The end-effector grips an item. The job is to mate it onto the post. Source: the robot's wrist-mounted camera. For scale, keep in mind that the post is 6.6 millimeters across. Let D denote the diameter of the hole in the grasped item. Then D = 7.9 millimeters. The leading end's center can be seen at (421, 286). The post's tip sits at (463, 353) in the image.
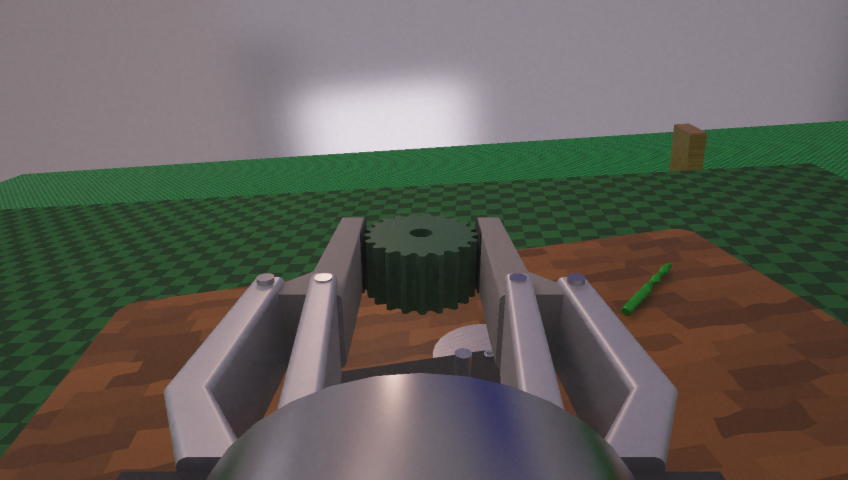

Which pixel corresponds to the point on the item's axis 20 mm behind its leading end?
(421, 235)

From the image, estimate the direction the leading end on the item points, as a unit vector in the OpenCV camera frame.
[0.00, 0.93, 0.37]

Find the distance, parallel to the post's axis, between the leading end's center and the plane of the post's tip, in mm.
27.9 mm

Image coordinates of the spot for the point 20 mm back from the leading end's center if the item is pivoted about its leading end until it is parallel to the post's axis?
(421, 235)

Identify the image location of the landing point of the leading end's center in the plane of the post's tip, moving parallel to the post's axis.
(420, 352)
